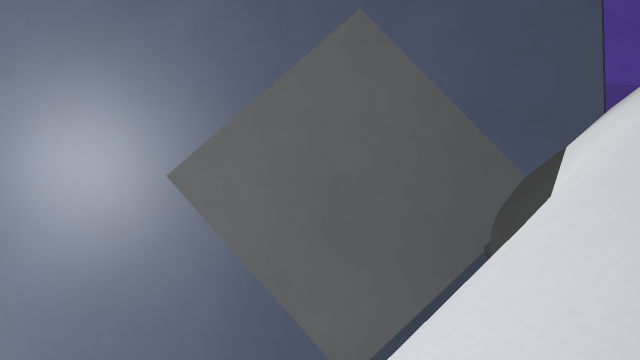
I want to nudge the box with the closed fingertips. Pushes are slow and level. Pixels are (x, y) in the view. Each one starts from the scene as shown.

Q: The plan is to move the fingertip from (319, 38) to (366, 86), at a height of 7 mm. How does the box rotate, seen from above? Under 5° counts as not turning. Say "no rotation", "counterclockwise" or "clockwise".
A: clockwise

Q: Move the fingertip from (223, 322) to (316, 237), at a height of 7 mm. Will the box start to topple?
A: No

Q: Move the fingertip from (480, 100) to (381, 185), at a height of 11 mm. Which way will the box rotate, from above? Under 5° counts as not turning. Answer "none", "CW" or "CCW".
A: none

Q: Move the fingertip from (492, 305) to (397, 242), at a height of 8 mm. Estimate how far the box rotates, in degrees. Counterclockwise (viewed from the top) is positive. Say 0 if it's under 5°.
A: 0

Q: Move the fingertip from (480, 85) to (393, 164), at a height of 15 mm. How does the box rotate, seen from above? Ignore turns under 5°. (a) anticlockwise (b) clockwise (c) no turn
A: c

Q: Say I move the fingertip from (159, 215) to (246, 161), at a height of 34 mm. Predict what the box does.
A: It slides, and turns clockwise by about 20° (seen from above).

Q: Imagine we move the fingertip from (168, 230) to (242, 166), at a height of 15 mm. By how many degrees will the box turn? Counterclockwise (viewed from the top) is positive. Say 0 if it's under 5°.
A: -22

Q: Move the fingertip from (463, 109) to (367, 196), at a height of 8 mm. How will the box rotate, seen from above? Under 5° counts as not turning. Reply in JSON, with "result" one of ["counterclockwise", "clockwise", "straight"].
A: {"result": "straight"}

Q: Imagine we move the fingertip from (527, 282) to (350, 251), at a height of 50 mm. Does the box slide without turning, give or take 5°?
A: No
